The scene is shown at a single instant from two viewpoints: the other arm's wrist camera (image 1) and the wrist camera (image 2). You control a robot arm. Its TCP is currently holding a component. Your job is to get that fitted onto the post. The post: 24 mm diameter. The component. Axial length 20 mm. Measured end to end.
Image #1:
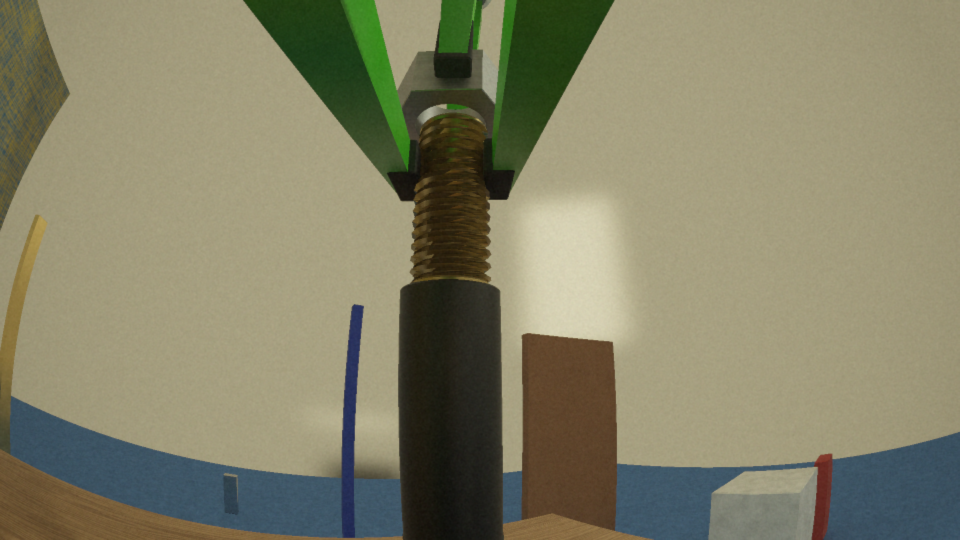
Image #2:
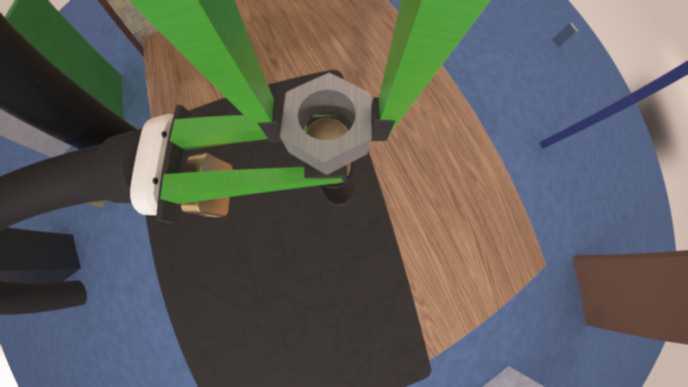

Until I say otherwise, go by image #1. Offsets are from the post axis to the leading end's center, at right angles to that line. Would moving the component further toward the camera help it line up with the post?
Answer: Yes
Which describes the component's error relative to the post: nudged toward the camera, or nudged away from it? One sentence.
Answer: It's nudged away from the camera.
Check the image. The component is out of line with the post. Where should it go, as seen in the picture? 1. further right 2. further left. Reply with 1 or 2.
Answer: 1
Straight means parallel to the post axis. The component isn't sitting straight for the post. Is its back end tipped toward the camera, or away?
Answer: Away
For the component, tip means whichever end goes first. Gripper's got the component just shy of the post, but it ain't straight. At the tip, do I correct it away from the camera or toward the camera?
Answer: Away
